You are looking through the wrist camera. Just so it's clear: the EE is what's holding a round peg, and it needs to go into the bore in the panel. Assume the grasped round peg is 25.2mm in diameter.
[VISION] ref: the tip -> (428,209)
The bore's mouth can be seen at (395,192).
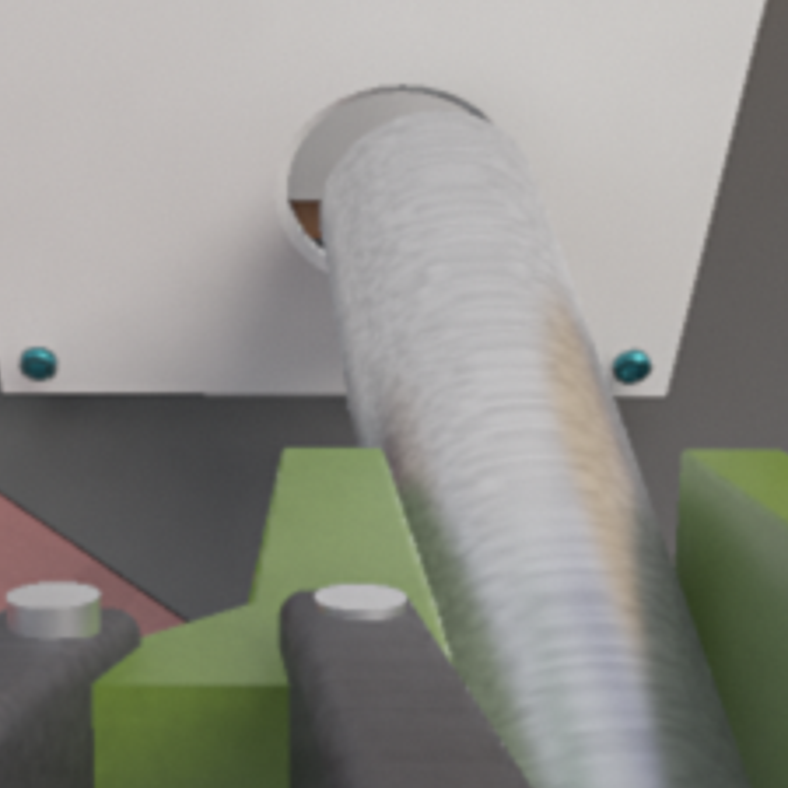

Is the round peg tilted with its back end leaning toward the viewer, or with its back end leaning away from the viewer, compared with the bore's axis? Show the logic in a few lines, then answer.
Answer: Tip at (428,209)
50 mm back along its center line: (503,506)
If it were straight, that would be at (462,523)
The difference has a component of 11.2 px toward the viewer
At about 7.39 px/mm, that's 11.2 / 7.39 = 1.5 mm
Its back end leans asin(1.5 / 50) = 2° that way, so its tip points away from the viewer
Answer: toward
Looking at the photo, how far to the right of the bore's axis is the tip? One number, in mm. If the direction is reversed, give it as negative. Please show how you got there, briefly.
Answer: Tip at (428,209), bore at (395,192)
Gap along the axis ≈ 5.7 mm
Pushed straight in, it lands at (425,181)
Its miss has a component of 30.7 px to the right
Scale that way ≈ 8.47 px/mm
Offset = 30.7 / 8.47 = 3.6 mm
Answer: 3.6
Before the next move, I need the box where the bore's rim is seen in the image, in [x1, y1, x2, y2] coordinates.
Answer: [287, 96, 504, 278]
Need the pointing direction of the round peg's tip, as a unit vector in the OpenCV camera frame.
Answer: [-0.06, -0.69, 0.72]
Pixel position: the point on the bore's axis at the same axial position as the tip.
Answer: (397,220)
